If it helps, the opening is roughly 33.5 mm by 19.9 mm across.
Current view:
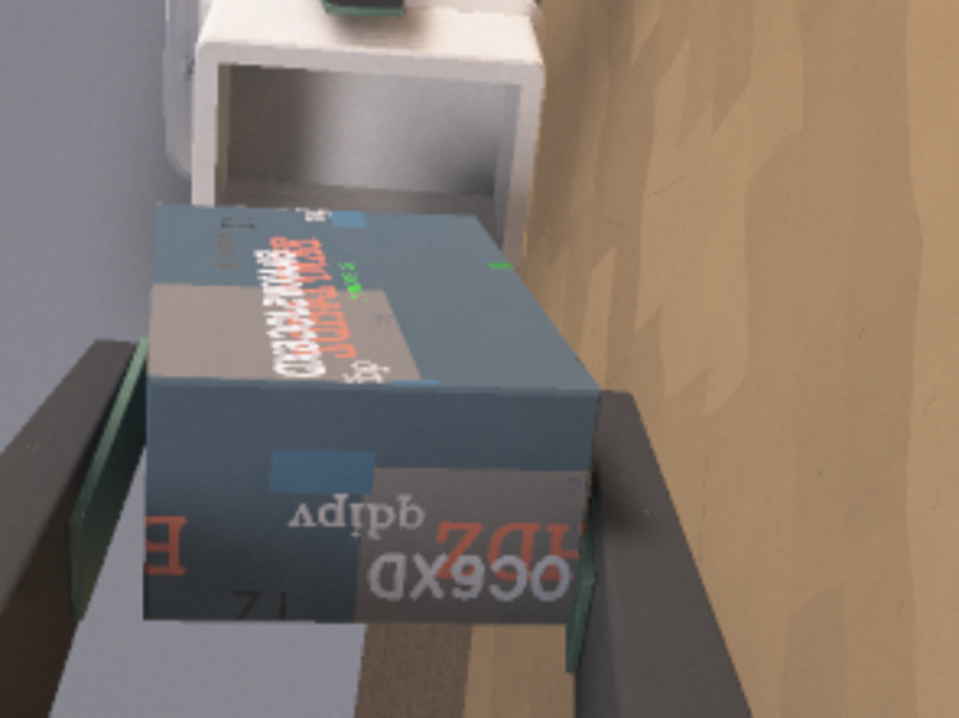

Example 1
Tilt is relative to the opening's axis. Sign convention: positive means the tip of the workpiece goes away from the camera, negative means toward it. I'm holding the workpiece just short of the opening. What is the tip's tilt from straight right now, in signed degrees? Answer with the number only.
8

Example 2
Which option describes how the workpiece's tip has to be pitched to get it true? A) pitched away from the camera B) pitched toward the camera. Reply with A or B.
B

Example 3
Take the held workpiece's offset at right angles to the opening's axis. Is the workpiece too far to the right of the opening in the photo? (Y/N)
N

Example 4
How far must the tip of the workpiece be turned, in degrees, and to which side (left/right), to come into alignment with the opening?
6 degrees, right

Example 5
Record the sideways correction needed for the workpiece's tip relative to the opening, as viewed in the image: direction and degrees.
Right, 6°

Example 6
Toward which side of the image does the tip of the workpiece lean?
Left

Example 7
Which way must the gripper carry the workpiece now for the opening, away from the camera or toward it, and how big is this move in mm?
Toward the camera, 7.9 mm.

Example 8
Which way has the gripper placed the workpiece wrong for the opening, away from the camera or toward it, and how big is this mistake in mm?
Away from the camera, 7.9 mm.
